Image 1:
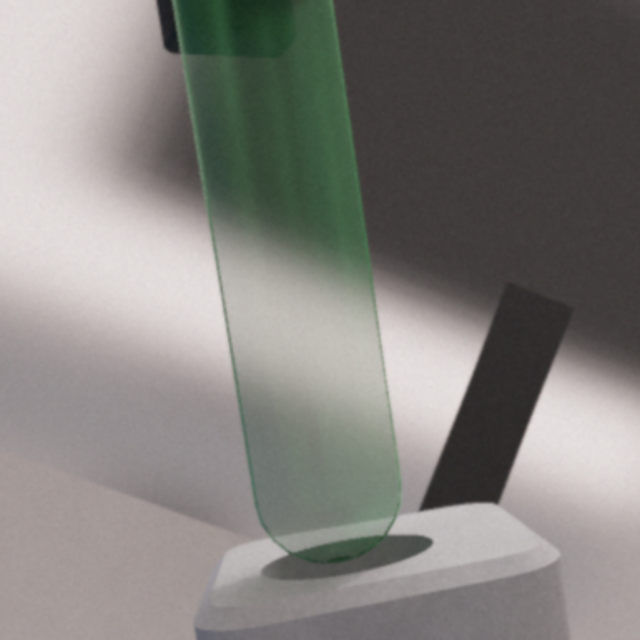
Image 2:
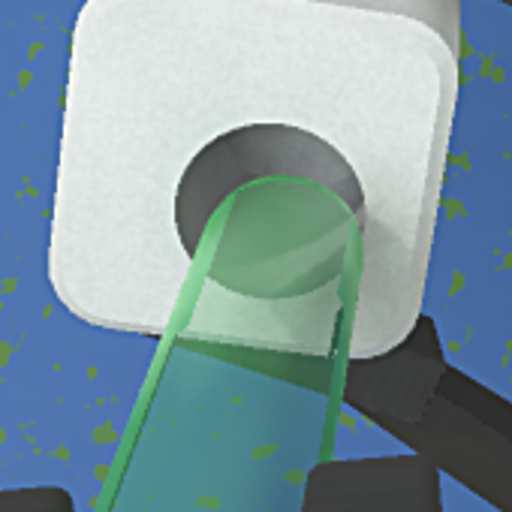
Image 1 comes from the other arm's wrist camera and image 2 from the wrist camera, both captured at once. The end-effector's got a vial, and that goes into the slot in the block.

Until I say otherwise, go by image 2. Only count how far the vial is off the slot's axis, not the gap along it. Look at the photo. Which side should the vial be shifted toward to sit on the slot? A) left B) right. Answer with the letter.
A

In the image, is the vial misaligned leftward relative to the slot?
No

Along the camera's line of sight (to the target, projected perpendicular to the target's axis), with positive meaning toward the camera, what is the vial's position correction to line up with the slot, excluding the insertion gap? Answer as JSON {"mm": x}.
{"mm": 0.9}

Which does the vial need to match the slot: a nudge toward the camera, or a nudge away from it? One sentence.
It needs a nudge toward the camera.

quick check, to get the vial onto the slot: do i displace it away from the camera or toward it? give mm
toward the camera, 0.9 mm
